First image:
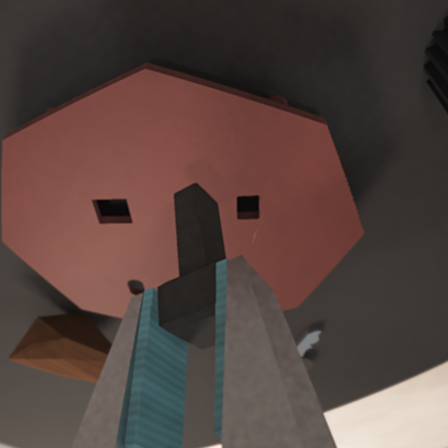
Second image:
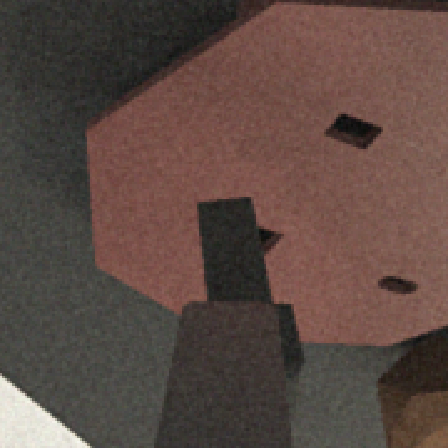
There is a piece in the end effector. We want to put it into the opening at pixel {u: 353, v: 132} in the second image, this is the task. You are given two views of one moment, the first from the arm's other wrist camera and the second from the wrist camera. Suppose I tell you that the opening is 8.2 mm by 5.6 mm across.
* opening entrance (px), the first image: (248, 207)
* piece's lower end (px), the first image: (196, 199)
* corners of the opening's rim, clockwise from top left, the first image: (236, 196), (260, 195), (259, 219), (236, 219)
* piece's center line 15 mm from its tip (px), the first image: (203, 266)
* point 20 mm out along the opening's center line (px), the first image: (252, 277)
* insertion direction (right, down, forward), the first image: [0.02, -0.68, 0.74]
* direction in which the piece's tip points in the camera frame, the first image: [-0.09, -0.71, 0.70]
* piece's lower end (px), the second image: (225, 211)
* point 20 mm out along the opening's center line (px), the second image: (379, 240)
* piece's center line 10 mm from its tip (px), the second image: (234, 270)
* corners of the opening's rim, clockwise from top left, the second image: (341, 112), (385, 129), (364, 150), (322, 134)
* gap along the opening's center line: 14 mm
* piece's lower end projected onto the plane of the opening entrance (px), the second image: (223, 138)
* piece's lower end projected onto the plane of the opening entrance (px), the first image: (198, 151)

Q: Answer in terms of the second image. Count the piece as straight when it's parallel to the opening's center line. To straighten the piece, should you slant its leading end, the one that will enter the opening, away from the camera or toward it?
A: toward

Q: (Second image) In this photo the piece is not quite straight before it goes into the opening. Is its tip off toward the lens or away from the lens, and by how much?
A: Away from the lens, 3°

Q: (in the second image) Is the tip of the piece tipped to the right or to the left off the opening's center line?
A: left

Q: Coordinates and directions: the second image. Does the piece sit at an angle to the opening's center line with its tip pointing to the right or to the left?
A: left

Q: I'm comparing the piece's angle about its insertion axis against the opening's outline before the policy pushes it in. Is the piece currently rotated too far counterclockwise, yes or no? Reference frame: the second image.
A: Yes.

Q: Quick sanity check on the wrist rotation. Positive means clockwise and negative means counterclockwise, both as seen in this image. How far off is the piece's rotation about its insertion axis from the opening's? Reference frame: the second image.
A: -29°
